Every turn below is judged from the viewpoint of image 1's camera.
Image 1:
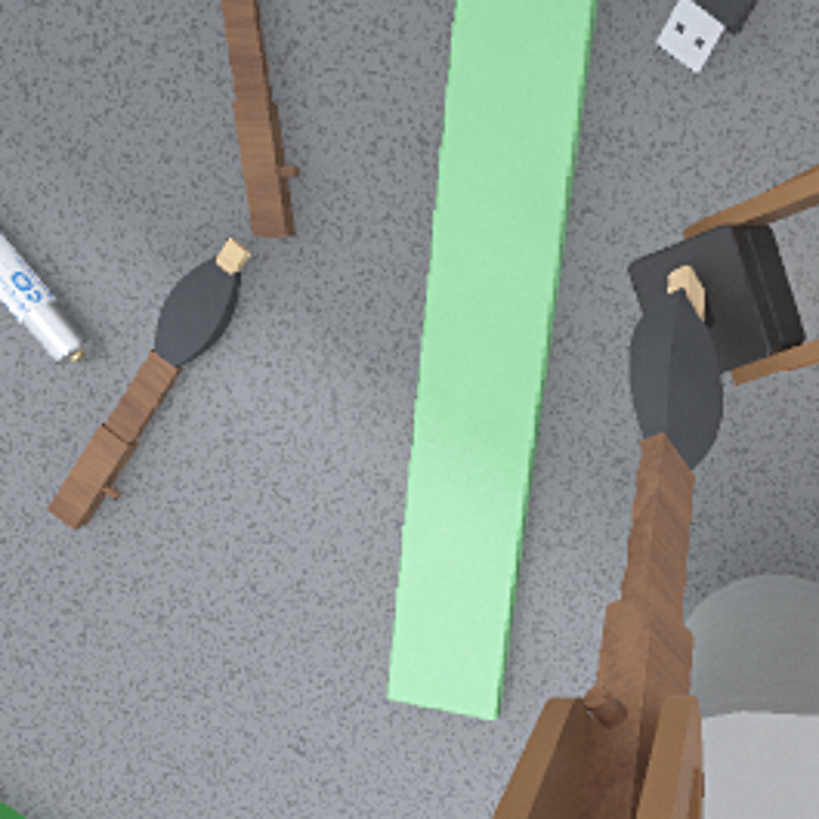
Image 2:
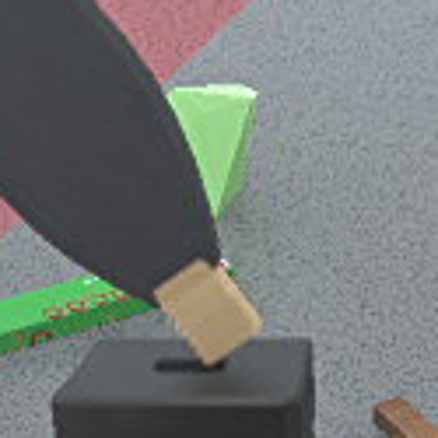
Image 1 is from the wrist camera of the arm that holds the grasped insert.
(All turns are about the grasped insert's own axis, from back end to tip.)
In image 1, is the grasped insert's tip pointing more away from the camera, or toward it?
away
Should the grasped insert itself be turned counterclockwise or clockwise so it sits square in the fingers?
clockwise
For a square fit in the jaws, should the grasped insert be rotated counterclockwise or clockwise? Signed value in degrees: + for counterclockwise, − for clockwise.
-23.4
